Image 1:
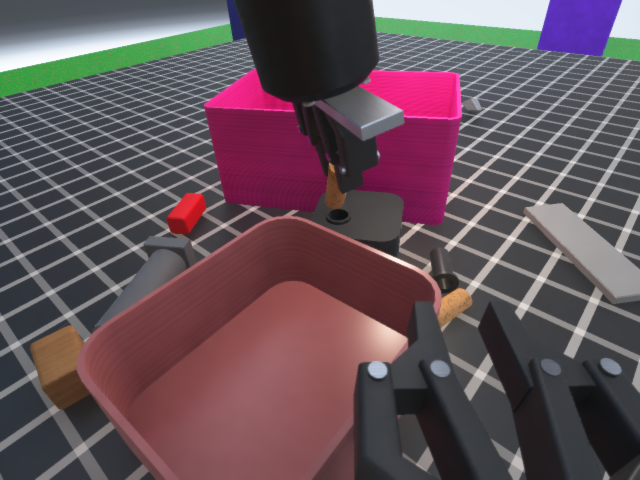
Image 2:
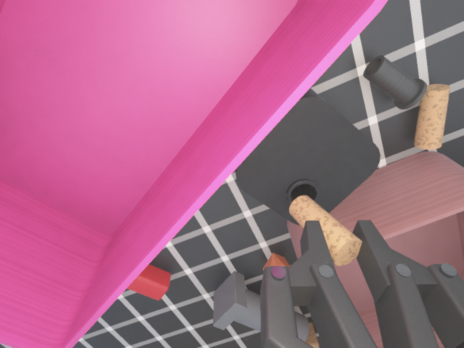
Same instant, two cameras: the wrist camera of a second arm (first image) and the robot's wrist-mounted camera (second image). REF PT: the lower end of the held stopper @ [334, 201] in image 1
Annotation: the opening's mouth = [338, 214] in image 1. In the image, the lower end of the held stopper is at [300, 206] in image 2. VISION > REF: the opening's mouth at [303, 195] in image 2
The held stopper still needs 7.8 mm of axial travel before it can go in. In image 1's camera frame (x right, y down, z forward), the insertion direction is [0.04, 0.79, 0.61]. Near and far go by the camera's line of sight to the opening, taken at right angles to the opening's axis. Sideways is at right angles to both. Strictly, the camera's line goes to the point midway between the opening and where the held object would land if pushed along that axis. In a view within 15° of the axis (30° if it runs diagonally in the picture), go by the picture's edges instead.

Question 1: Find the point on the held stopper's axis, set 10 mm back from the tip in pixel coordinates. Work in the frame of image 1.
[336, 191]
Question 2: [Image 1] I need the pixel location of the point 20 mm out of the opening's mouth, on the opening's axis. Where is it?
[337, 186]
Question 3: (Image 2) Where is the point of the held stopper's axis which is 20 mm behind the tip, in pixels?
[328, 233]
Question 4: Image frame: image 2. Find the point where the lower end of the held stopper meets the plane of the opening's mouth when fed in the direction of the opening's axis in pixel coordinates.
[296, 196]
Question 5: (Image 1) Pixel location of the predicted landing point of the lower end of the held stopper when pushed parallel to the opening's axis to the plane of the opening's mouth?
[334, 212]
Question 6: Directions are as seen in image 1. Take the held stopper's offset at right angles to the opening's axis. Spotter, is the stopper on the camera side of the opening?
No
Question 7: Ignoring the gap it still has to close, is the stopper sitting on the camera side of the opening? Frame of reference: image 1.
No
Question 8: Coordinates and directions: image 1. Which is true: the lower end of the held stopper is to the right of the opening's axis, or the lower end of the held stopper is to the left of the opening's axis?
left
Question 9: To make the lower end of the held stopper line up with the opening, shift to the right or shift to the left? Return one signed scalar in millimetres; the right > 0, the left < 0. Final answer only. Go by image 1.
2
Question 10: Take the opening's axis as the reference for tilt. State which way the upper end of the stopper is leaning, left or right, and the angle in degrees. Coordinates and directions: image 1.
Right, 7 degrees
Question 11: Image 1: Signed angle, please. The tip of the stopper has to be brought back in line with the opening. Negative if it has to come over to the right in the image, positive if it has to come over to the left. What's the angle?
-7°
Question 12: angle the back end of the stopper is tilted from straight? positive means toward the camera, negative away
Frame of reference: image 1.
+20°
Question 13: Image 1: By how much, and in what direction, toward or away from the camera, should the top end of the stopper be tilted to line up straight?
20° away from the camera
